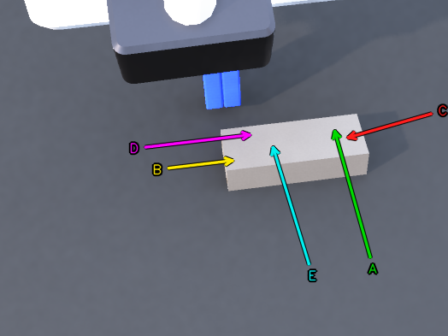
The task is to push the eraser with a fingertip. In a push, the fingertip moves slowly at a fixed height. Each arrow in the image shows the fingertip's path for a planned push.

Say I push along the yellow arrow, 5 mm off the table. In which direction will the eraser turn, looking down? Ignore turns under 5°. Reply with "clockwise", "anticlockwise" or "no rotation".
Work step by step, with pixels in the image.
The push goes from (168, 168) to (232, 160).
In the image, it goes mostly right.
The center of mass is at (293, 151).
The push's line passes through the center of mass.
Pushing right, through the center of mass, slides it with almost no turn.
Answer: no rotation
